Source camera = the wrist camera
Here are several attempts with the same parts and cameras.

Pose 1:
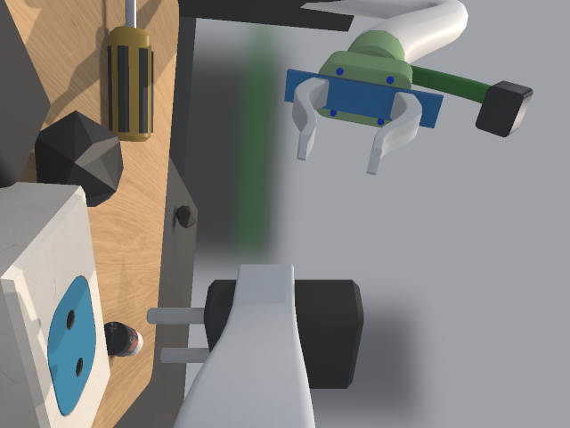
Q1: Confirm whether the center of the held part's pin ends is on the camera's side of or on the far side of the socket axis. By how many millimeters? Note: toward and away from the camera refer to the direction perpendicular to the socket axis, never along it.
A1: 8 mm to the camera's side

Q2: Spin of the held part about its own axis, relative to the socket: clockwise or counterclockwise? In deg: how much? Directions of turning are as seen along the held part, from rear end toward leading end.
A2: 11 degrees counterclockwise

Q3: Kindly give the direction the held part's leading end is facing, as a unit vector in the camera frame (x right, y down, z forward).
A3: [-1.00, 0.00, 0.00]

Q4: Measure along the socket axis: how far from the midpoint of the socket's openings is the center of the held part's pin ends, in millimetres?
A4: 24 mm

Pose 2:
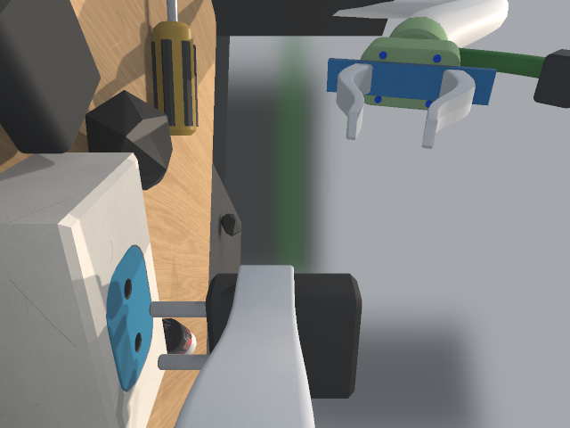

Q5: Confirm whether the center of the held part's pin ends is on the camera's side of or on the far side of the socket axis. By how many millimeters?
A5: 3 mm to the far side

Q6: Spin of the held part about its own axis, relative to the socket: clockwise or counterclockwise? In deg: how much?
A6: 1 degree clockwise

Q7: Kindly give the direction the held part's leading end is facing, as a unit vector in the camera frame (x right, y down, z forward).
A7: [-1.00, 0.00, 0.00]

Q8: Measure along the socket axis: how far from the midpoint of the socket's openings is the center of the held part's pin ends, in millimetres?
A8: 6 mm

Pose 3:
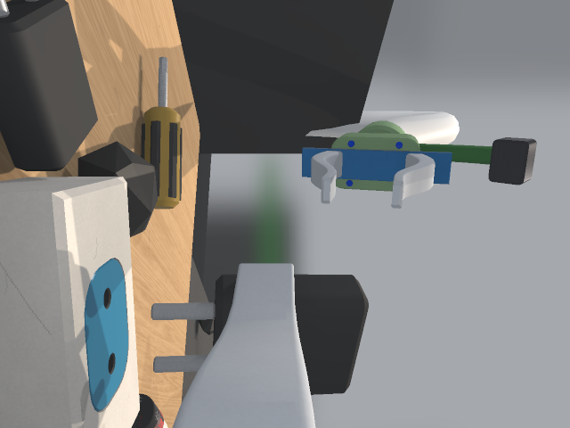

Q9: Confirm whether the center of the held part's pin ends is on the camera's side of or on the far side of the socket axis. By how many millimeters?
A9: 1 mm to the camera's side

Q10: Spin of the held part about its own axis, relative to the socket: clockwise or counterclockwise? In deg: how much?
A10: 18 degrees counterclockwise

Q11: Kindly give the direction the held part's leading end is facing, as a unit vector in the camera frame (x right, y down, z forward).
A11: [-0.98, -0.03, -0.18]

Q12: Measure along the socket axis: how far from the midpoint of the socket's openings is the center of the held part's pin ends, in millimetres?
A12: 12 mm
